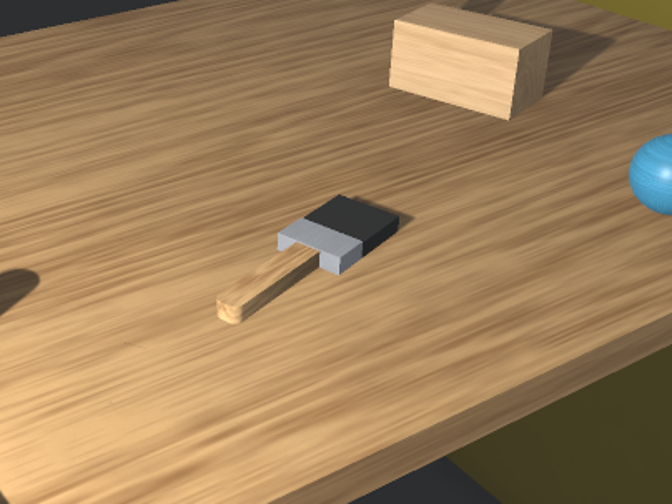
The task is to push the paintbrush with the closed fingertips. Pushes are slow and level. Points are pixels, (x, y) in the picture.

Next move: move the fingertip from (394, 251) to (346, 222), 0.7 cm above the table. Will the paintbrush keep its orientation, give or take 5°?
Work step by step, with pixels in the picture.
In the picture, it goes mostly left.
The center of mass is at (314, 249).
The push's line passes above the center of mass.
Pushing left, above the center of mass, turns it counterclockwise.
Answer: No
